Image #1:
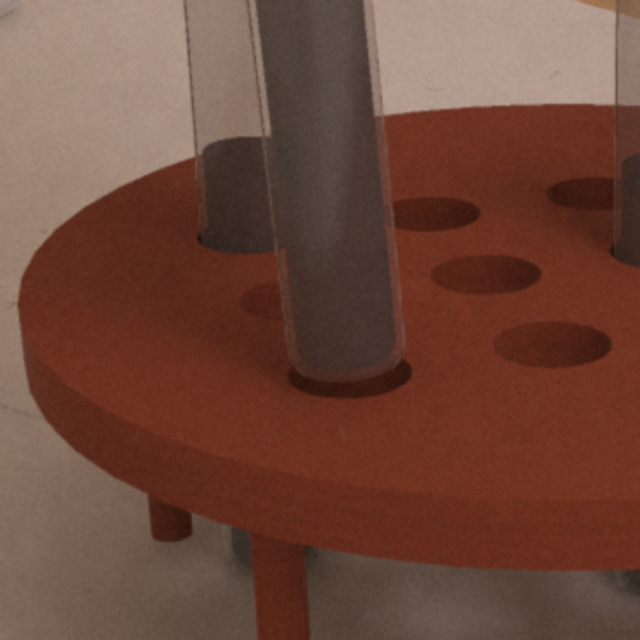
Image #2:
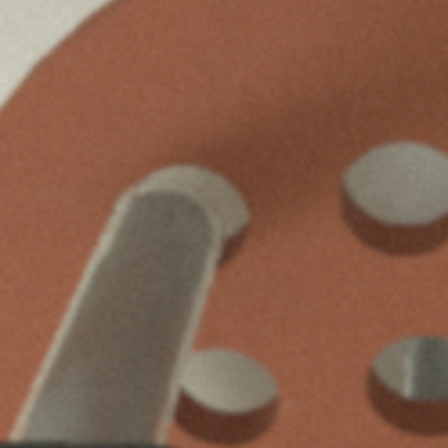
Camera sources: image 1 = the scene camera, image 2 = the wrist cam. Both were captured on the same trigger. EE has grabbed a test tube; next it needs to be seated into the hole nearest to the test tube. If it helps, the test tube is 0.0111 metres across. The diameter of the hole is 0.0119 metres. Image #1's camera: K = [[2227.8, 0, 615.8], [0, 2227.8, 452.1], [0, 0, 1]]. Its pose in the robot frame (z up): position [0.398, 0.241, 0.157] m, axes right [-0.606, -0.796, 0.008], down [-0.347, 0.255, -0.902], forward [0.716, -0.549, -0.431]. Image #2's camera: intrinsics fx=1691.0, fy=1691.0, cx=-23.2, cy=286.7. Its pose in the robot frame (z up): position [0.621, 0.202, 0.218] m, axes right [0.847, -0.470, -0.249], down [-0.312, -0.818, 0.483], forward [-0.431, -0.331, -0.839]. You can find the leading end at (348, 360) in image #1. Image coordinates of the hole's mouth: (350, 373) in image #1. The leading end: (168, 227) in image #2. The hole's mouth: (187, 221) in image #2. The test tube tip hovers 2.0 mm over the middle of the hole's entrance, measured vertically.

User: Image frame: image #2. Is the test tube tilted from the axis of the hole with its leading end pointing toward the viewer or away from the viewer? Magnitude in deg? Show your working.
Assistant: Leading end at (168, 227)
30 mm back along its center line: (112, 376)
If it were straight, that would be at (111, 393)
The difference has a component of 16.1 px toward the viewer
At about 10.16 px/mm, that's 16.1 / 10.16 = 1.6 mm
Its back end leans asin(1.6 / 30) = 3° that way, so its leading end points away from the viewer
Final answer: Away, 3°
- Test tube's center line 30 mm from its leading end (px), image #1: (315, 51)
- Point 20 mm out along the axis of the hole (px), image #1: (340, 173)
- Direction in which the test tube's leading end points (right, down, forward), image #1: [0.05, 0.90, 0.44]
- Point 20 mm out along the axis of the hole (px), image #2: (154, 324)
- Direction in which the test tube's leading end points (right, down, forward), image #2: [0.25, -0.44, 0.87]
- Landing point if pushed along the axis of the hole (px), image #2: (171, 217)
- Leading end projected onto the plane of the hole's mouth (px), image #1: (349, 380)
